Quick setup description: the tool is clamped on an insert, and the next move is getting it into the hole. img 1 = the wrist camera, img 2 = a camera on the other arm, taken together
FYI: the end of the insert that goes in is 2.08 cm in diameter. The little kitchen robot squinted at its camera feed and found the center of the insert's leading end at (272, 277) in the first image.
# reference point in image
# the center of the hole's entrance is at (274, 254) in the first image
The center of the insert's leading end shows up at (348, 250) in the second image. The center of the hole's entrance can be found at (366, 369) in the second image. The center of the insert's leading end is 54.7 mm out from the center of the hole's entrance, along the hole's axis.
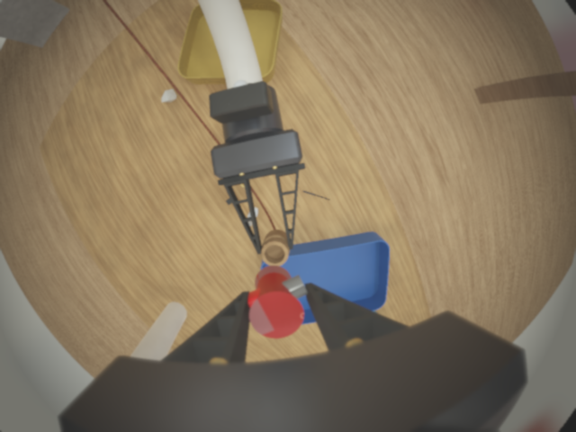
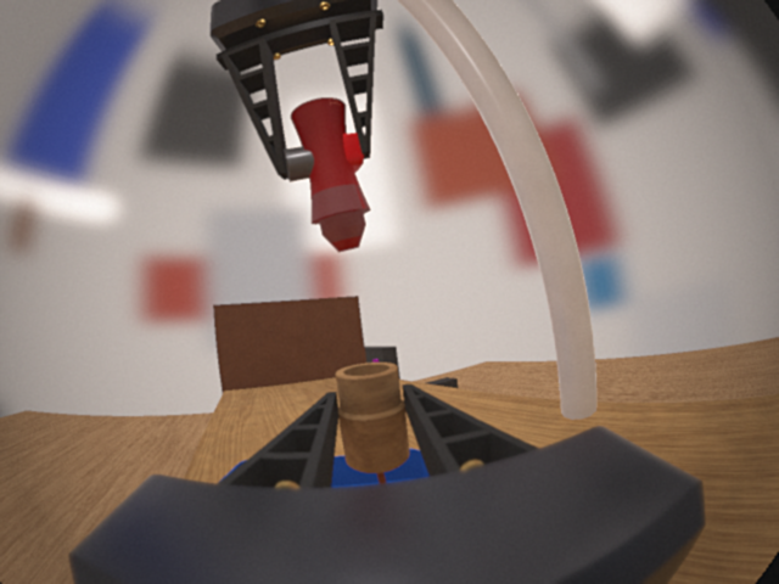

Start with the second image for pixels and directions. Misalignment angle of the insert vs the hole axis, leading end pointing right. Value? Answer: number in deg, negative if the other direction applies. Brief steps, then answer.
Leading end at (348, 250)
50 mm back along its center line: (325, 147)
If it were straight, that would be at (340, 151)
The difference has a component of 13.4 px left
At about 2.08 px/mm, that's 13.4 / 2.08 = 6.4 mm
Its tail end leans asin(6.4 / 50) = 7° that way, so its leading end points right
=> 7
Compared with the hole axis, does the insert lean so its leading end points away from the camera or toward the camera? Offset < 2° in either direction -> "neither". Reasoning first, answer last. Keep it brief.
Leading end at (348, 250)
50 mm back along its center line: (325, 147)
If it were straight, that would be at (340, 151)
The difference has a component of 6.8 px toward the camera
At about 0.98 px/mm, that's 6.8 / 0.98 = 6.9 mm
Its tail end leans asin(6.9 / 50) = 8° that way, so its leading end points away from the camera
=> Away
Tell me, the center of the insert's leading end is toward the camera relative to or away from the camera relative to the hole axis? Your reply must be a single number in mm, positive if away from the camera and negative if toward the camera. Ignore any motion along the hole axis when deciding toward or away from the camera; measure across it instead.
0.0
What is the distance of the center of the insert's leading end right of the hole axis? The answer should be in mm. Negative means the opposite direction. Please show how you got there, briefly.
Leading end at (348, 250), hole at (366, 369)
Gap along the axis ≈ 54.7 mm
Pushed straight in, it lands at (362, 370)
Its miss has a component of 4.3 px left
Scale that way ≈ 2.21 px/mm
Offset = 4.3 / 2.21 = 1.9 mm
=> -1.9
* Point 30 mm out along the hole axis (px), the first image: (272, 265)
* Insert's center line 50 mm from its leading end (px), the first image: (275, 301)
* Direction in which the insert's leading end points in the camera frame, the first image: [-0.06, 0.00, 1.00]
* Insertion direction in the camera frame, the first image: [0.04, -0.16, 0.99]
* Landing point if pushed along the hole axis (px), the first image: (276, 254)
